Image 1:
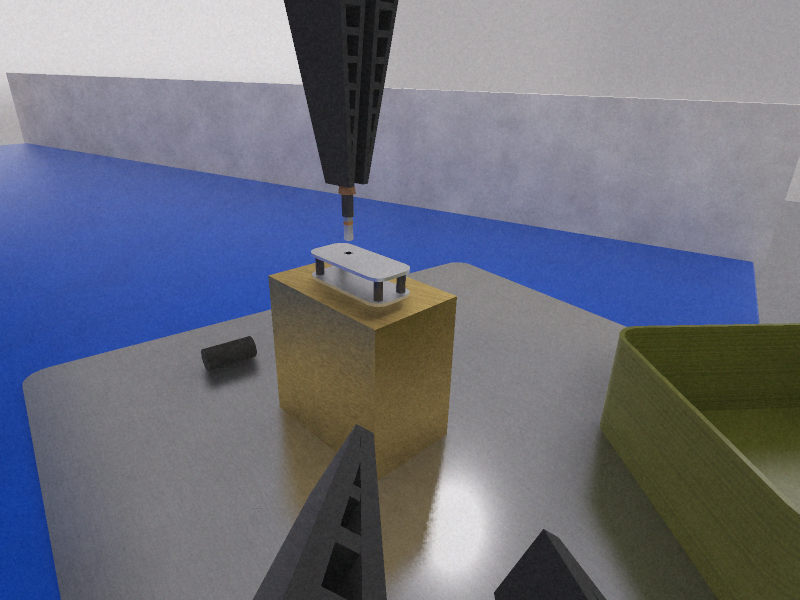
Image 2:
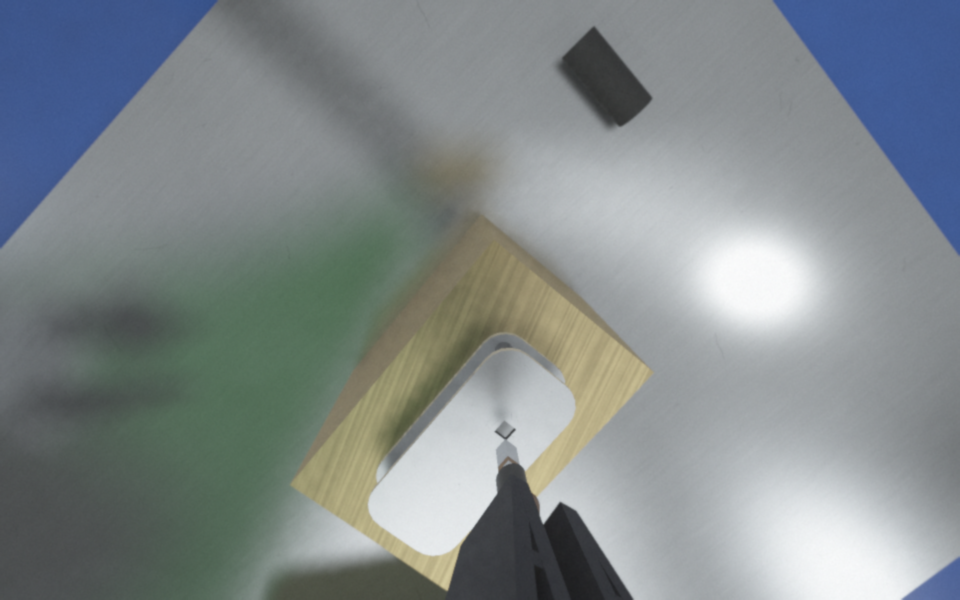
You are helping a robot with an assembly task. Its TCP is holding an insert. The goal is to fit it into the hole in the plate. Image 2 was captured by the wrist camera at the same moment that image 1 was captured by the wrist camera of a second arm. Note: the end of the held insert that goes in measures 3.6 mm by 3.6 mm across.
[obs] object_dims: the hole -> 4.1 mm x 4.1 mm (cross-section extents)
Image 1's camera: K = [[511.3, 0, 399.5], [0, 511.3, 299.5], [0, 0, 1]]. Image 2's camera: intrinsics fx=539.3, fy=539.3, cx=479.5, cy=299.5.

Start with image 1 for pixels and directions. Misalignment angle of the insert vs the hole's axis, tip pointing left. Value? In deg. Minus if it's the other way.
-1
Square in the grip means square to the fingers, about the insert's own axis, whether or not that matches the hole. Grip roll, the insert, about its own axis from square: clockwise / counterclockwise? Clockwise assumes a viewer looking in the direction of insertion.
Clockwise
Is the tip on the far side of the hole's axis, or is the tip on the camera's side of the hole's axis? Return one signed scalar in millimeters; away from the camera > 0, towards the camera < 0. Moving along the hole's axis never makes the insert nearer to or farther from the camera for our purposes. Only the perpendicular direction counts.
-0.5
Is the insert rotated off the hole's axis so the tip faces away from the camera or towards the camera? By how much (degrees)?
0°
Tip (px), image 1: (348, 240)
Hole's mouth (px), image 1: (348, 253)
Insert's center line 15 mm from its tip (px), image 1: (347, 213)
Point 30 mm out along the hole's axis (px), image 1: (347, 199)
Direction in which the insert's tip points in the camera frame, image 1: [0.00, 0.91, 0.41]
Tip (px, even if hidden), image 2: (505, 447)
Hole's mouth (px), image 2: (505, 430)
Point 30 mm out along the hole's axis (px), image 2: (516, 500)
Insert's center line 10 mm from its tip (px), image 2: (509, 468)
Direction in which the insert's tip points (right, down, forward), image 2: [-0.03, -0.21, 0.98]
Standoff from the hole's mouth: 7.7 mm
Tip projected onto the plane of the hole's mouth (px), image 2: (503, 432)
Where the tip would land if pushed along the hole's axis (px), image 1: (349, 253)
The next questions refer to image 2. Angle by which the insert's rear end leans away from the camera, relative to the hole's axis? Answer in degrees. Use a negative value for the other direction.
-1
